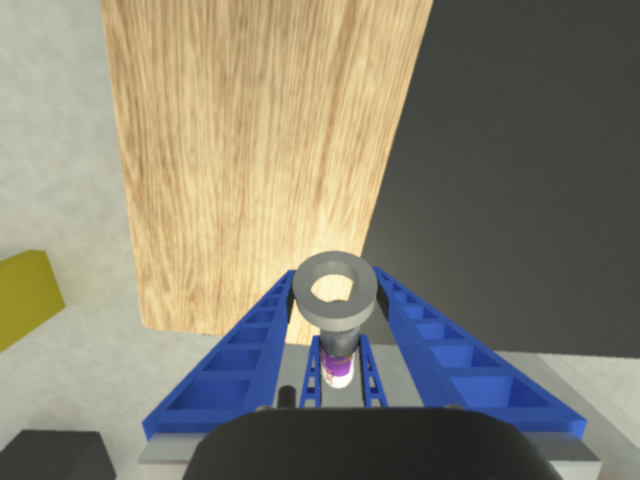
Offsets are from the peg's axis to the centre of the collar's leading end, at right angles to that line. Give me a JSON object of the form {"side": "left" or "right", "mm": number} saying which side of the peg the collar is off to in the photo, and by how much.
{"side": "left", "mm": 3}
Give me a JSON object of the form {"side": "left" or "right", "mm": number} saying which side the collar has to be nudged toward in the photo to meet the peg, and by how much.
{"side": "right", "mm": 3}
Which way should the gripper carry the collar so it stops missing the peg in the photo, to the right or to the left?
It should carry it to the right.
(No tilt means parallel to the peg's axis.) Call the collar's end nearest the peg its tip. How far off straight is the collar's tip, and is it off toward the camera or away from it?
3°, toward the camera
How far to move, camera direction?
5 mm toward the camera.
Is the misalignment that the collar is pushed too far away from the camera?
Yes
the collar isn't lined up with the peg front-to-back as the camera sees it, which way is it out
back, away from the camera
